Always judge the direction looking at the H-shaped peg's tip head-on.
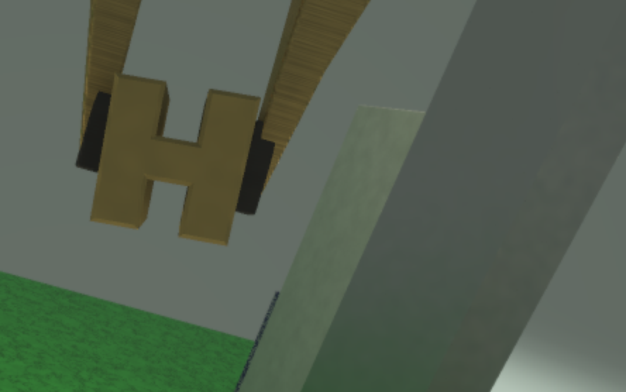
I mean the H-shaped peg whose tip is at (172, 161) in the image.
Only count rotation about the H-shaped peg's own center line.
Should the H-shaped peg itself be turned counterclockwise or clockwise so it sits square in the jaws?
Clockwise
